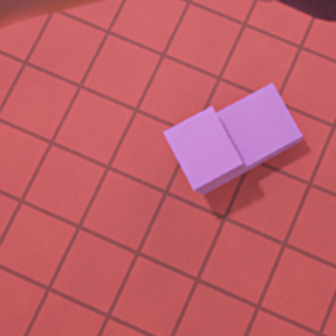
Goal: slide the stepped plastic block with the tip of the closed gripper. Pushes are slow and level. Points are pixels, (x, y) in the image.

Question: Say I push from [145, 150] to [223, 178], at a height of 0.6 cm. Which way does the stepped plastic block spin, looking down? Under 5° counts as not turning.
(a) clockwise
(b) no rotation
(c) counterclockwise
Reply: c
